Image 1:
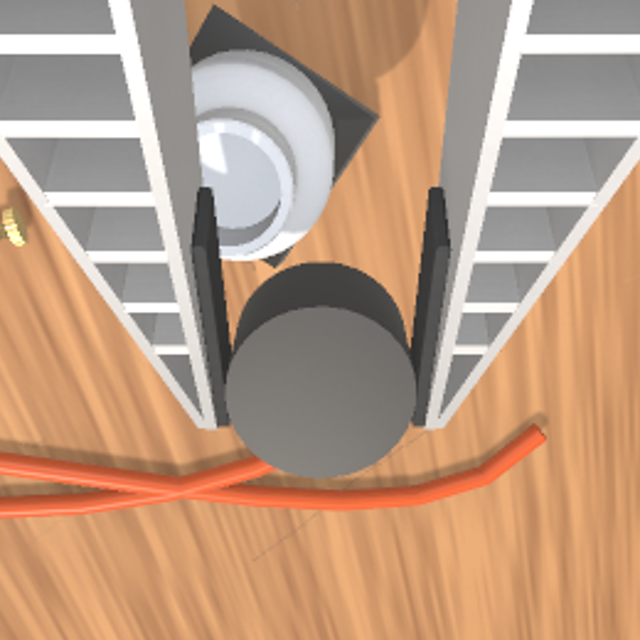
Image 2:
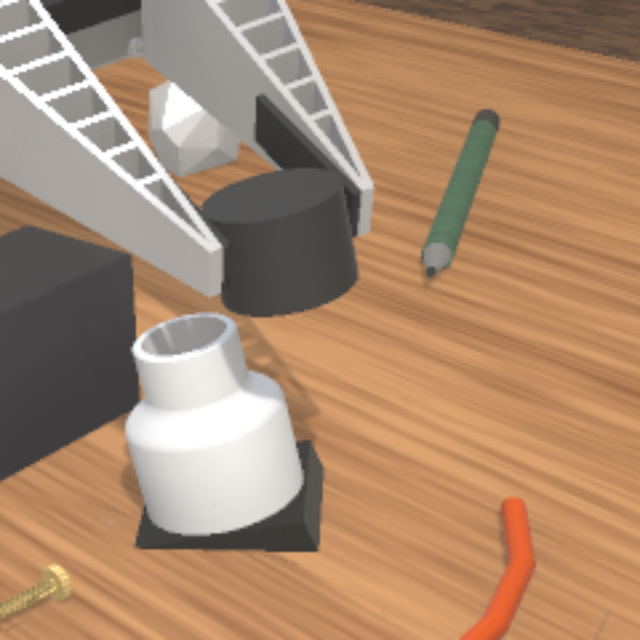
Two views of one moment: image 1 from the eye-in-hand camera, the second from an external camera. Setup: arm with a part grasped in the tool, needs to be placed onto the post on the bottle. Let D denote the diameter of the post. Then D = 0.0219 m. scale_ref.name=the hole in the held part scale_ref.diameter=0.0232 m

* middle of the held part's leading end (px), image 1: (320, 342)
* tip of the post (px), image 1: (224, 191)
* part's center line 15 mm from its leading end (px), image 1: (320, 383)
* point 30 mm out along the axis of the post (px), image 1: (198, 247)
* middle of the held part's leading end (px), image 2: (290, 287)
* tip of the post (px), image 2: (183, 335)
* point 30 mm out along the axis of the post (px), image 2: (147, 199)
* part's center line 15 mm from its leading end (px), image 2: (275, 215)
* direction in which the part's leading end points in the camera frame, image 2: [0.23, 0.87, 0.44]
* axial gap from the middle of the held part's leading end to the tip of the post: 9.9 mm
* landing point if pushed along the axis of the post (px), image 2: (300, 333)
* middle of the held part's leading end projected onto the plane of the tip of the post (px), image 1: (322, 320)

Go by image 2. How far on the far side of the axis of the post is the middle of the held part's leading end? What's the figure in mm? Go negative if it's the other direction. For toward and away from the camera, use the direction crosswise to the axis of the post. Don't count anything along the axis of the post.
-13.4

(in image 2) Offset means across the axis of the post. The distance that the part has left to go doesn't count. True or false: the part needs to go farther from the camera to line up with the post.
True

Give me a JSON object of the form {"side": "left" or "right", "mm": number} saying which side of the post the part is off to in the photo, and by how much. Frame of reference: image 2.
{"side": "right", "mm": 22.8}

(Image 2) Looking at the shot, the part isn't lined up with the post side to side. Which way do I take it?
Left

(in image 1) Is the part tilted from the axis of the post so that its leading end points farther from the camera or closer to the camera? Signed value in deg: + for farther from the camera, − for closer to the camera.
-0.4
